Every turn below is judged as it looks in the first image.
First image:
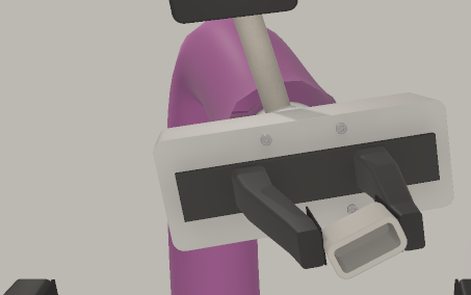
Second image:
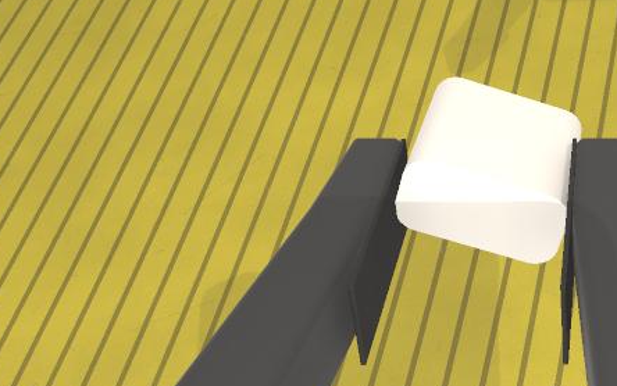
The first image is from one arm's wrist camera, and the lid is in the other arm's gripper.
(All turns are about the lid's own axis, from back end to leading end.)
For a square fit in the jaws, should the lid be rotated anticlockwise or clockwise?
Clockwise
